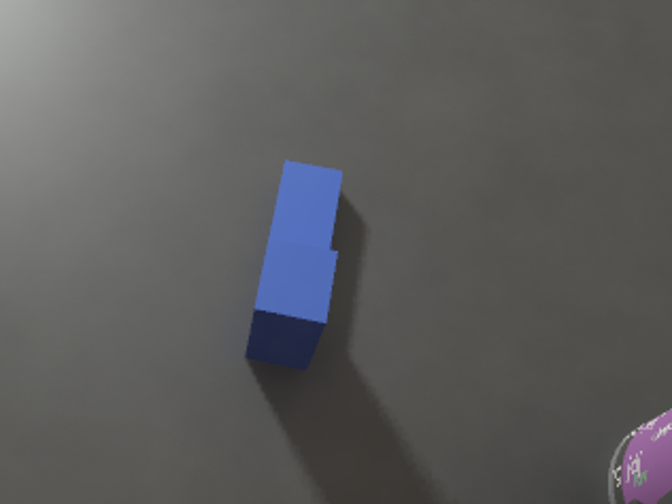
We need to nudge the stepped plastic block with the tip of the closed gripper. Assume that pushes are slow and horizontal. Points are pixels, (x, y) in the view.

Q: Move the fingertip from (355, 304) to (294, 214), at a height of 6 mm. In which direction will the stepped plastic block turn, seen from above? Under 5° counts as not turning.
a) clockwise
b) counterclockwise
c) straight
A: b
